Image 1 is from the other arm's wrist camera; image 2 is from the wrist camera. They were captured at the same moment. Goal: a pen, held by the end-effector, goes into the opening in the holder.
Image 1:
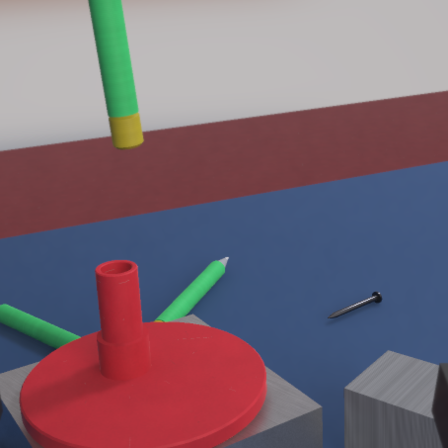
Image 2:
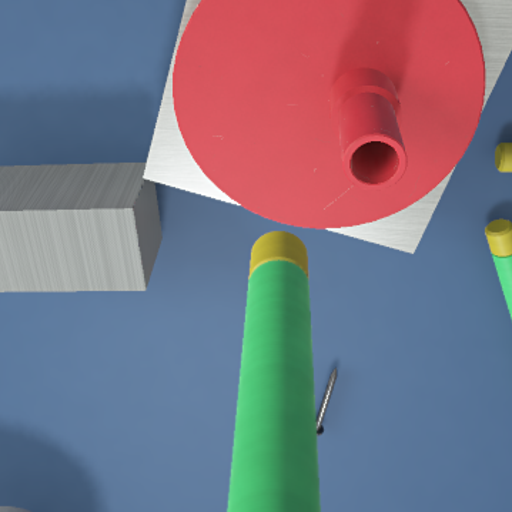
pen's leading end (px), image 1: (128, 145)
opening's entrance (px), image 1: (116, 267)
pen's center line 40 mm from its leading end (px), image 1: (108, 24)
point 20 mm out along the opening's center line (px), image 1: (111, 216)
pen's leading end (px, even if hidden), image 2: (279, 253)
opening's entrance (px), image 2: (374, 163)
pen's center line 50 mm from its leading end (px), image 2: (275, 463)
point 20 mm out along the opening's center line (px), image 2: (382, 204)
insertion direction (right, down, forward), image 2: [0.07, -0.46, 0.88]
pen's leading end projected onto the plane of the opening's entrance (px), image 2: (285, 134)
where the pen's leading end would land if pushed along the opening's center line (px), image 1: (141, 288)
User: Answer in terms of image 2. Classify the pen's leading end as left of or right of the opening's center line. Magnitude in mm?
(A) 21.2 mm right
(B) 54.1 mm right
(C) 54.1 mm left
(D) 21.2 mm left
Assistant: D
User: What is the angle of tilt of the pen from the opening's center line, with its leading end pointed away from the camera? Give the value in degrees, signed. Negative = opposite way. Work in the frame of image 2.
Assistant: 4
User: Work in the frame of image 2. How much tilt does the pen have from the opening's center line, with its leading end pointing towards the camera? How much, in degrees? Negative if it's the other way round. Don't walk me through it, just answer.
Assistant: -4
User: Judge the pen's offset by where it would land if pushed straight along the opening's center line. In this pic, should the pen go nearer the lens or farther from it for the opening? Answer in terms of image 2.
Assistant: Farther
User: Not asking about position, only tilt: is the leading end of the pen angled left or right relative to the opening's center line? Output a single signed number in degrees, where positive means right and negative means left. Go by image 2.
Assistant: -2
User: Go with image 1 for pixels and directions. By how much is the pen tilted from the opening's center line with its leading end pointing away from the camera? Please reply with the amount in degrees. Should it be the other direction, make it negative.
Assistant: 2
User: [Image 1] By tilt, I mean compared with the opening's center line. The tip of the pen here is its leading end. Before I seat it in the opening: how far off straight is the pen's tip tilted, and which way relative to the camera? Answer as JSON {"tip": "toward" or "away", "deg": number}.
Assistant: {"tip": "away", "deg": 2}
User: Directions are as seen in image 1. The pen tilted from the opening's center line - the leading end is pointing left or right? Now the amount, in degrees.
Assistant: right, 4°
